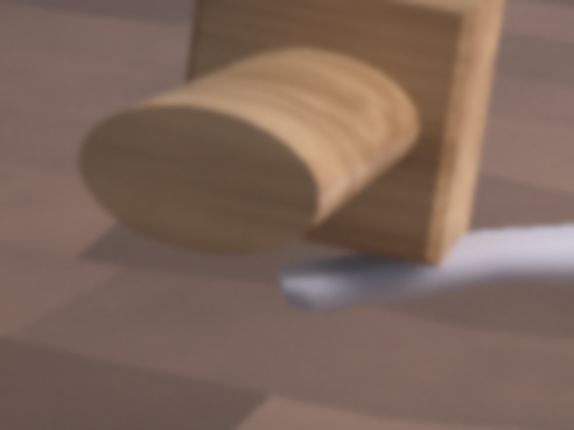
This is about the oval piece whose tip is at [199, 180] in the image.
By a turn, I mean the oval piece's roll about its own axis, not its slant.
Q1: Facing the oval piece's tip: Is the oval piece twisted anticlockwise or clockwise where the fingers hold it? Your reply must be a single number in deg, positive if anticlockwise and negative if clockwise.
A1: -16
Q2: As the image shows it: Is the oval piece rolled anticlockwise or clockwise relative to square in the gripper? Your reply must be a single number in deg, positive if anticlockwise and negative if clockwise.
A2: -16
